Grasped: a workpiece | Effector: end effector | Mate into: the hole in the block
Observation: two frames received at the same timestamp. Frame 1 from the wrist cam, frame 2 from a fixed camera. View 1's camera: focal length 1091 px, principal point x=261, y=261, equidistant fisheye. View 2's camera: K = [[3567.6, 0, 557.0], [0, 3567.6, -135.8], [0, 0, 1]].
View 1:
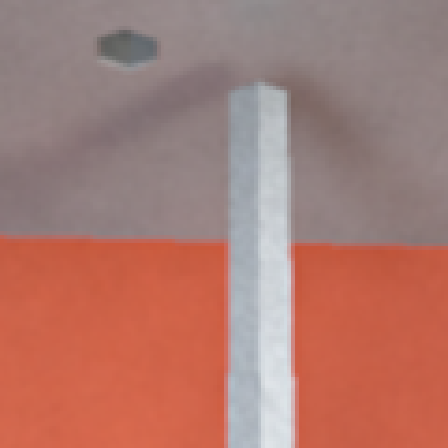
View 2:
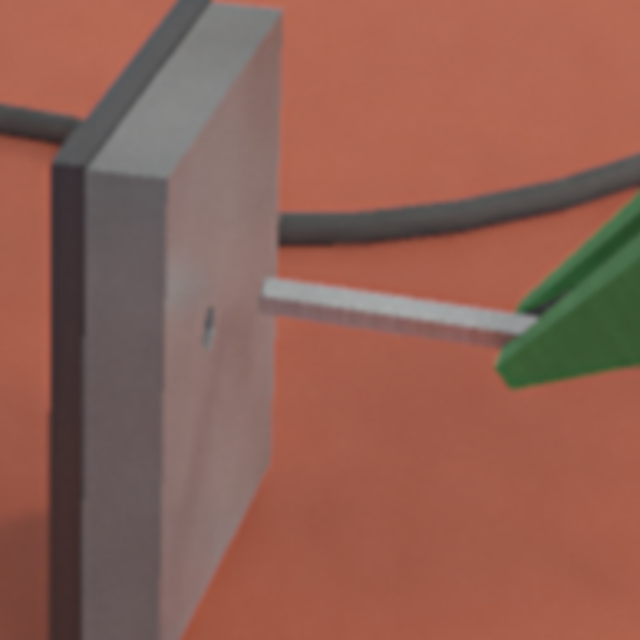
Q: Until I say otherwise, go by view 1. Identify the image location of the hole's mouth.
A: x=127, y=50

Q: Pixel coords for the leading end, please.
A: x=258, y=96

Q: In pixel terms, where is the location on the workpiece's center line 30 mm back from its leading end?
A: x=260, y=410

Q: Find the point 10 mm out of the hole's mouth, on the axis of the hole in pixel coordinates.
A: x=120, y=140

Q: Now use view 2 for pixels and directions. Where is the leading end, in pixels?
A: x=262, y=295

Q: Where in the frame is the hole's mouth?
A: x=209, y=328

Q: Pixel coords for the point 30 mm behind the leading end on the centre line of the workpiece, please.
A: x=464, y=325

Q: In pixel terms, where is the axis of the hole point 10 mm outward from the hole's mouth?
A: x=277, y=336

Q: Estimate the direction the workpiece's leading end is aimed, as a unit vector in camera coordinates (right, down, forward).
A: [-0.98, -0.13, 0.12]

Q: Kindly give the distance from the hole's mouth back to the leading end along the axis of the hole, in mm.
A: 5 mm

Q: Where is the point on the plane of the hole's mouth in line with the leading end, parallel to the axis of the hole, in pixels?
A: x=230, y=292

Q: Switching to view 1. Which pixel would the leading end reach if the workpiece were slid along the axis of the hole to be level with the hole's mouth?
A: x=258, y=53

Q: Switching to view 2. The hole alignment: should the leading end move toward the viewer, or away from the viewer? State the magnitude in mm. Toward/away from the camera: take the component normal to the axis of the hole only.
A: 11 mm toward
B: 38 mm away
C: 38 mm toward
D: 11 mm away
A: A

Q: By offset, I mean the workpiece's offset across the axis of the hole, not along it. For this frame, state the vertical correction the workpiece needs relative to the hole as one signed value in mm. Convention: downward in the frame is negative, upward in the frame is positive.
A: -5 mm

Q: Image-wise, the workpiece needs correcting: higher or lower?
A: Lower

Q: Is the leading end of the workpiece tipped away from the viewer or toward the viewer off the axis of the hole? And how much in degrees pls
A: Toward, 1.4°

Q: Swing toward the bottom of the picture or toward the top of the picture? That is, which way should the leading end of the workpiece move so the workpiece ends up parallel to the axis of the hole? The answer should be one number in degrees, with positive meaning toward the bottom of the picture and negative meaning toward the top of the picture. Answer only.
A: 1.8
